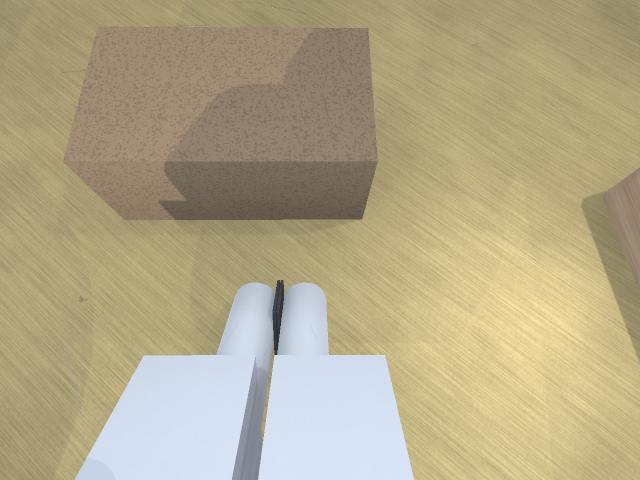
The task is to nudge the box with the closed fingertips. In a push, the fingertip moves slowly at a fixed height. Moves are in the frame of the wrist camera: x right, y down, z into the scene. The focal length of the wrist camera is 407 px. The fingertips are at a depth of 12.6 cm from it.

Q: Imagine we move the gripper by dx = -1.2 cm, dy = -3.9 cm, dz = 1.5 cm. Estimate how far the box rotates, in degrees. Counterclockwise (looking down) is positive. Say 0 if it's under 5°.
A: 0

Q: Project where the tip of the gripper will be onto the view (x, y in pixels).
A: (252, 181)

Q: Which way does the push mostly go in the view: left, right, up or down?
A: up

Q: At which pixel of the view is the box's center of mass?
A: (239, 129)

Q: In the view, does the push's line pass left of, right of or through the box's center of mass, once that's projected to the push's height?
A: Through it

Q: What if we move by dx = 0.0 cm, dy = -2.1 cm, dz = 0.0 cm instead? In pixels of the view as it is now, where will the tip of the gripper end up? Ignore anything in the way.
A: (281, 234)

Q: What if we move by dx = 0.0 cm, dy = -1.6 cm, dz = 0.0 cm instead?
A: (281, 251)

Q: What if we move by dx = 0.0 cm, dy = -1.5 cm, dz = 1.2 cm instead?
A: (284, 253)
